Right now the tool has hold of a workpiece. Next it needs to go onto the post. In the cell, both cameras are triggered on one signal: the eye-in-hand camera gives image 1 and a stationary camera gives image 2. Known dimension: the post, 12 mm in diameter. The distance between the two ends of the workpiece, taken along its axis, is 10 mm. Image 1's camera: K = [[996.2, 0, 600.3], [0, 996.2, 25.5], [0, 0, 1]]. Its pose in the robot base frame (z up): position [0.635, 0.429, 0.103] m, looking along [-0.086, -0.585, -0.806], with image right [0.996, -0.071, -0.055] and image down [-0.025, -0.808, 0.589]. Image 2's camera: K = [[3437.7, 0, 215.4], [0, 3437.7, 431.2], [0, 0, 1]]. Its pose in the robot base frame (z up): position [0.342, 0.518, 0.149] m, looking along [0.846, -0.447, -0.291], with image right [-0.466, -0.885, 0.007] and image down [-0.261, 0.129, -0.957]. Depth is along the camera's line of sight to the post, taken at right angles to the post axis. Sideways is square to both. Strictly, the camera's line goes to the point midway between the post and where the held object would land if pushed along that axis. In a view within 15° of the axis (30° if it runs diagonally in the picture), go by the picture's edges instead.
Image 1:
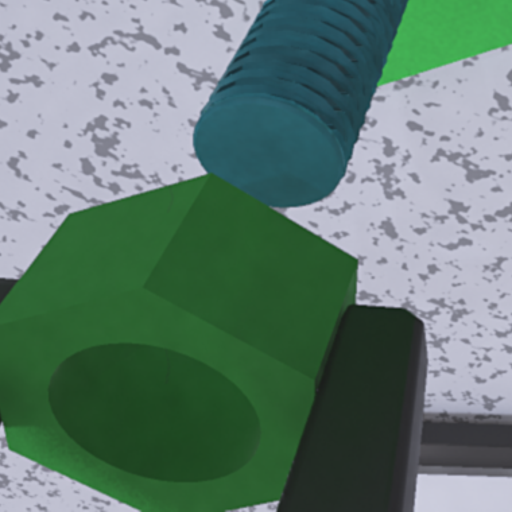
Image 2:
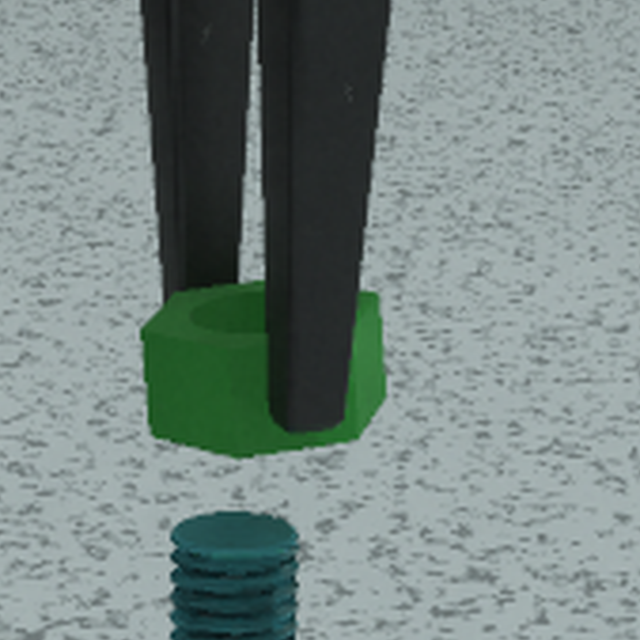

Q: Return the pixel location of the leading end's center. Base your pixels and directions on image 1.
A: (218, 292)

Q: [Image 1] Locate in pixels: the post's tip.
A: (267, 158)

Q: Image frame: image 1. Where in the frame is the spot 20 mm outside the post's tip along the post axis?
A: (158, 390)

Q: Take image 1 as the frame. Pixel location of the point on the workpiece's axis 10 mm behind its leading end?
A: (156, 413)

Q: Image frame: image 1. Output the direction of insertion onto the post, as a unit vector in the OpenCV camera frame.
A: [0.06, -0.59, 0.81]

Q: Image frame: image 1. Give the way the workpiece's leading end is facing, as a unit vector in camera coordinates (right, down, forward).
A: [0.05, -0.51, 0.86]

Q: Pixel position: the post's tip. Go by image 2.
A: (235, 529)

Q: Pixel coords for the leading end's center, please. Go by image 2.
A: (269, 419)

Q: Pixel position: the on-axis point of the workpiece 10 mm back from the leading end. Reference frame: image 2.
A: (261, 313)

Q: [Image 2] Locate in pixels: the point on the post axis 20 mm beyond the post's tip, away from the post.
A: (237, 316)

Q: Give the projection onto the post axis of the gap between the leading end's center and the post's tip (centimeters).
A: 1.03 cm

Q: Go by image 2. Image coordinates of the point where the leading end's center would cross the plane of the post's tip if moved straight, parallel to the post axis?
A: (267, 527)

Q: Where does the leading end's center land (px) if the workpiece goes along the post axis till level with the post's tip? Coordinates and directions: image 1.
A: (267, 185)

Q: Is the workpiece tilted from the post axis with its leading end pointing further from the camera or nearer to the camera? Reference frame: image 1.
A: Further

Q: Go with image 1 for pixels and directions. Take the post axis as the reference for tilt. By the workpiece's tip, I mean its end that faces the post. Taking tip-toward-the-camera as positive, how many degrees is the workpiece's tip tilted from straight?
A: -5 degrees

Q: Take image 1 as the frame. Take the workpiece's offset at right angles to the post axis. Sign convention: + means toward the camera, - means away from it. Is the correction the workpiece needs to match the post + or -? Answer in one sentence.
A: The correction is +.

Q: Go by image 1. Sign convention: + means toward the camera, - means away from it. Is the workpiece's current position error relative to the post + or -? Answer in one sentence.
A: The error is -.

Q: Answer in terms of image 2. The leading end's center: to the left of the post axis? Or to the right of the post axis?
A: Right

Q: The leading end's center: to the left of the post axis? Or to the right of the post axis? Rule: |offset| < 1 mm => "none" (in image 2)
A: Right
